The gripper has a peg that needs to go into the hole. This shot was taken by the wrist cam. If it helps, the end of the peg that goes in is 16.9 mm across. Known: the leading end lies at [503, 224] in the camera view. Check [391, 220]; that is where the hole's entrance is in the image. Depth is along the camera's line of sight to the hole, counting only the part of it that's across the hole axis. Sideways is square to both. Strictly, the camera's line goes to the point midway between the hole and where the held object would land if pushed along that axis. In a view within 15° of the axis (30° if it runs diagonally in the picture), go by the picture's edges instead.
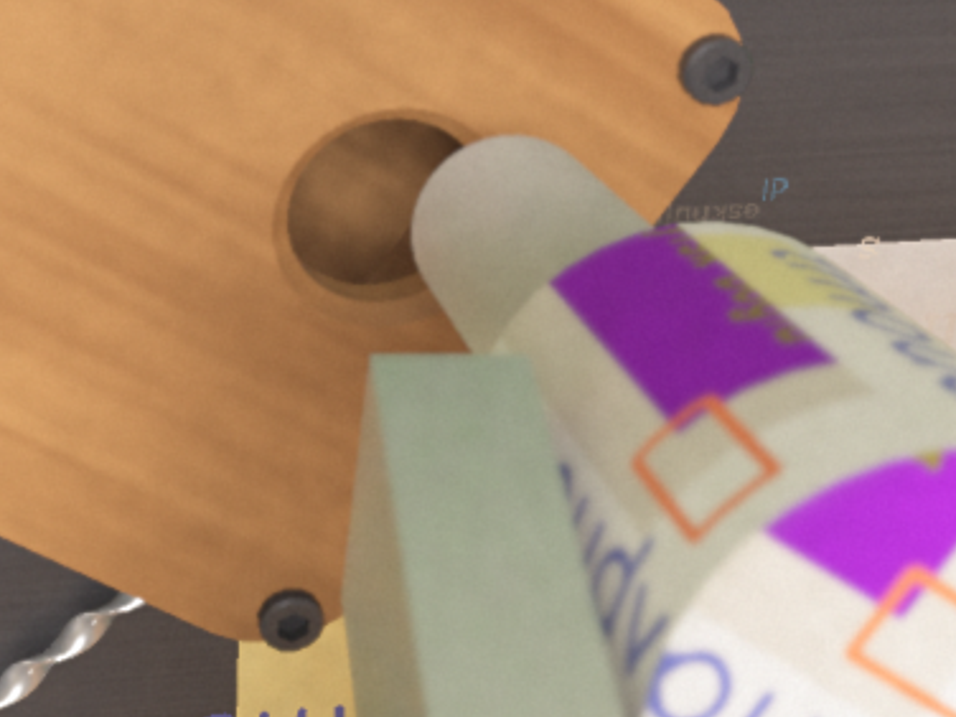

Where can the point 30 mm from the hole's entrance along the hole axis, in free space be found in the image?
[494, 394]
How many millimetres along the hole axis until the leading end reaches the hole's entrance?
8 mm
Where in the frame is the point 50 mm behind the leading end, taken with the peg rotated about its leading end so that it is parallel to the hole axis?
[767, 589]
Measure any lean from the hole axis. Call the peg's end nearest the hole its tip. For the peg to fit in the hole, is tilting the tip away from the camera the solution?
No
